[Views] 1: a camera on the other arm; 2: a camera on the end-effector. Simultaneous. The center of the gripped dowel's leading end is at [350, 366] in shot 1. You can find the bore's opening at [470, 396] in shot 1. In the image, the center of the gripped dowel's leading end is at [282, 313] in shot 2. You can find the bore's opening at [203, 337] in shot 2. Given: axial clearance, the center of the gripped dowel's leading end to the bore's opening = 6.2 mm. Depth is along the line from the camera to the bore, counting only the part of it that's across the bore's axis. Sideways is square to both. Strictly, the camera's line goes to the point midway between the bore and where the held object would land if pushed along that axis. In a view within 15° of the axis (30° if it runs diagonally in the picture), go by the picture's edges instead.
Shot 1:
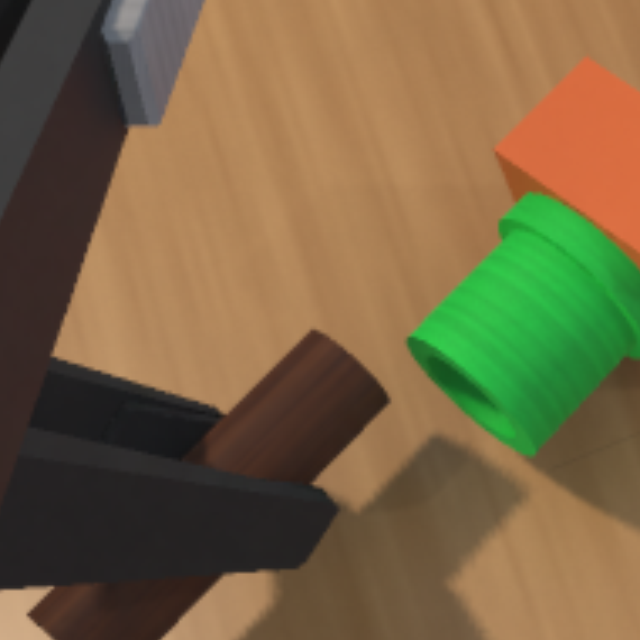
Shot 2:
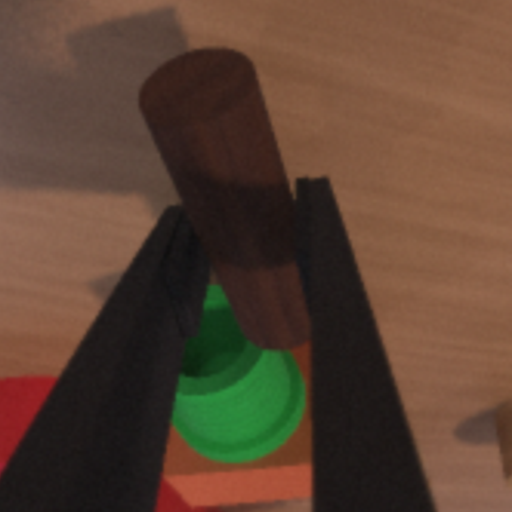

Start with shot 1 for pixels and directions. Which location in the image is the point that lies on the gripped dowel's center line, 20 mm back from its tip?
[230, 488]

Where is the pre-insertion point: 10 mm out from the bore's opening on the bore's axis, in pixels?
[412, 457]

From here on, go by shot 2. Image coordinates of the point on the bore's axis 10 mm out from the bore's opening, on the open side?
[185, 303]

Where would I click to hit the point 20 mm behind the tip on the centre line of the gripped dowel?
[250, 231]

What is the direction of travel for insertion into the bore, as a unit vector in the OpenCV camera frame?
[0.19, 0.65, 0.73]

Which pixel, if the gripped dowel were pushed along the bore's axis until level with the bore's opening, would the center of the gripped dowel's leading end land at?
[290, 334]

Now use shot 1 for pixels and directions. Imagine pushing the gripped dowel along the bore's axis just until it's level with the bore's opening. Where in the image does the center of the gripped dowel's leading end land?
[386, 329]

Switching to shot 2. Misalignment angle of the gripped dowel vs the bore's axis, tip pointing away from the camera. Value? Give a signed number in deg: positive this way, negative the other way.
0

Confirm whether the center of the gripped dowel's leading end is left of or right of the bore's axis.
right

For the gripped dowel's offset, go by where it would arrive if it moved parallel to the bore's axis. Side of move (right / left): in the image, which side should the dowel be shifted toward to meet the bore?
Left
